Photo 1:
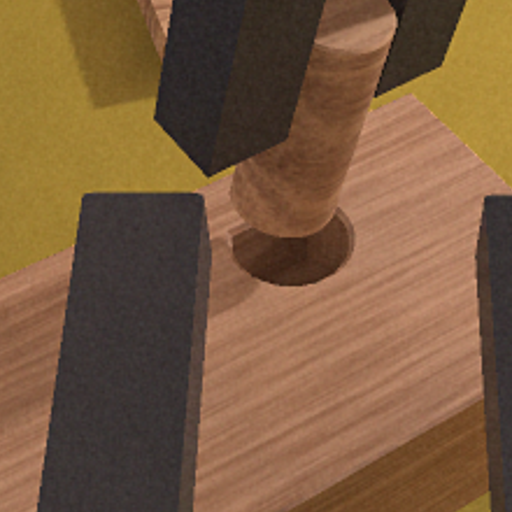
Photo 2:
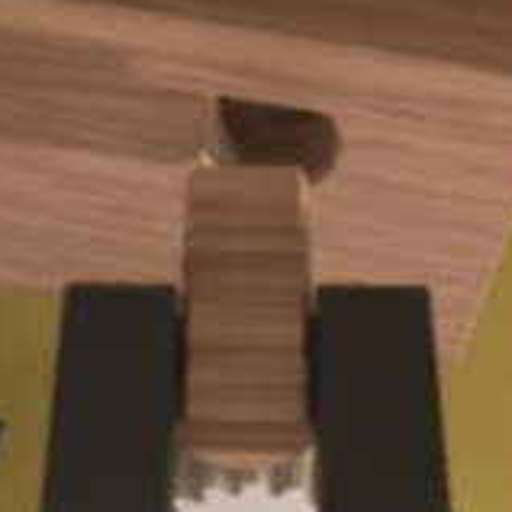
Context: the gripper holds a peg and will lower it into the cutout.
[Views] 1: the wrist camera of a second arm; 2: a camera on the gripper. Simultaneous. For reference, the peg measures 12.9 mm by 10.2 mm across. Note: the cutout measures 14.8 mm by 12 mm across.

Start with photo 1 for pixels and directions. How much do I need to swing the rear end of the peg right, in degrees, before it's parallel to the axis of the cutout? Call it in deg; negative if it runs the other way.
-10
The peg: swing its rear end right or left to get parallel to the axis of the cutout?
Left
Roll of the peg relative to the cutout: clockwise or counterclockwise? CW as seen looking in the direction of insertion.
Counterclockwise
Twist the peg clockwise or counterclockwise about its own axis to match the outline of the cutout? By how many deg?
7° clockwise
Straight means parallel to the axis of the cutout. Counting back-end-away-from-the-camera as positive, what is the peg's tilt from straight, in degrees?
-2 degrees
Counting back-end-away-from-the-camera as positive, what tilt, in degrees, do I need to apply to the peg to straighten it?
2 degrees
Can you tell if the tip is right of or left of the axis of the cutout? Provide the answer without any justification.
Left
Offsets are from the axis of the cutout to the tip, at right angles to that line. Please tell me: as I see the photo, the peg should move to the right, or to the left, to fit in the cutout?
To the right
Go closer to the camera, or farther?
Farther.
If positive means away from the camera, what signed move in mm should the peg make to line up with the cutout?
+0.7 mm
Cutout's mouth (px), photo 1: [290, 237]
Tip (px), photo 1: [282, 197]
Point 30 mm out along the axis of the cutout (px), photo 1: [293, 51]
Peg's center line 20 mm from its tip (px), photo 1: [316, 78]
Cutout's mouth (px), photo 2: [267, 141]
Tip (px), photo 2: [247, 187]
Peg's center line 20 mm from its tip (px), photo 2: [245, 345]
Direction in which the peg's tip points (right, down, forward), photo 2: [0.02, -0.83, 0.56]
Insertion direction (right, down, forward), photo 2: [0.14, -0.73, 0.67]
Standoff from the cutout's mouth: 8.0 mm
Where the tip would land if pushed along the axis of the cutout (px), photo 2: [255, 139]
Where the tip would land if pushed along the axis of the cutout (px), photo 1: [281, 241]
